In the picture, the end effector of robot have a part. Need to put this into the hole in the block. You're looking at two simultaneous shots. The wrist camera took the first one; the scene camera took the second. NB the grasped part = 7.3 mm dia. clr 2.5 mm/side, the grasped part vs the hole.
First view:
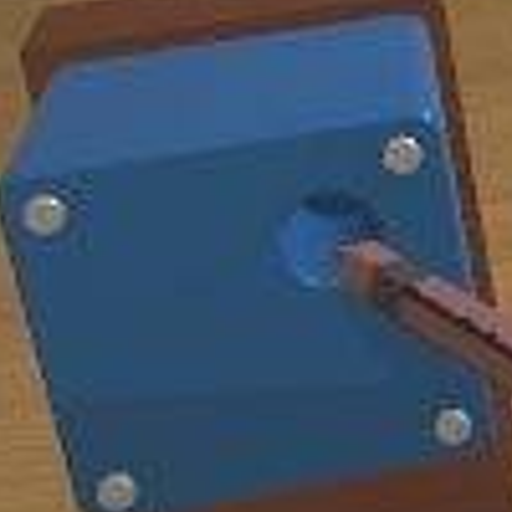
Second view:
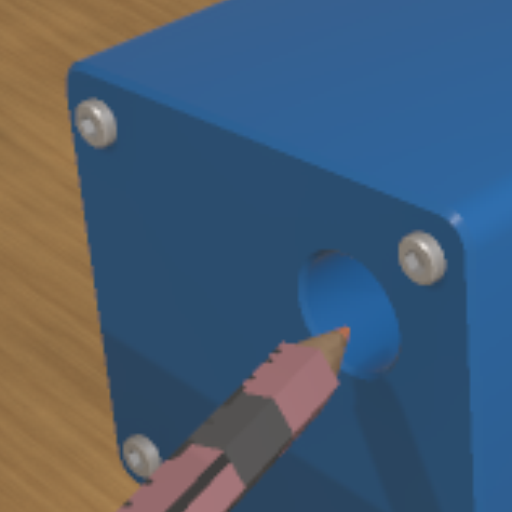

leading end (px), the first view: x=334, y=251
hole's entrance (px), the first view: x=332, y=239
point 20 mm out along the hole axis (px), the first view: x=331, y=301
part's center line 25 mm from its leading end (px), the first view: x=407, y=294
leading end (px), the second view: x=346, y=329
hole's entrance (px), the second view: x=348, y=315
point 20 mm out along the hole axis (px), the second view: x=193, y=401
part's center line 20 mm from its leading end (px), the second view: x=259, y=422
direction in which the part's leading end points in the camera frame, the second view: [0.28, -0.51, 0.81]
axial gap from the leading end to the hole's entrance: 0 mm
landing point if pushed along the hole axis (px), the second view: x=348, y=328
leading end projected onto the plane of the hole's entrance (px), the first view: x=334, y=250
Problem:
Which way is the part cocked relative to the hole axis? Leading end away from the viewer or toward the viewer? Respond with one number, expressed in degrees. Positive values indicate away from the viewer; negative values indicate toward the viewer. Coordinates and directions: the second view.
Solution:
20
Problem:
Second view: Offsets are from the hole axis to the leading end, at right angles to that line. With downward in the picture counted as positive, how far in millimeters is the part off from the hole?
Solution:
+1 mm
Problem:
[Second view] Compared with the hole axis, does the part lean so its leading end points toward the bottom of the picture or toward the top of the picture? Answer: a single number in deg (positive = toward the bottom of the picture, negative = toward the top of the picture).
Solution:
-9
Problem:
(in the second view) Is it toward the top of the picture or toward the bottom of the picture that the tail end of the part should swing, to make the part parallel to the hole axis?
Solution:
up
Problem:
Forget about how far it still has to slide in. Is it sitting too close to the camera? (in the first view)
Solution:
No
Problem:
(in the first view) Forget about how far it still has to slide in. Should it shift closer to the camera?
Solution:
Yes
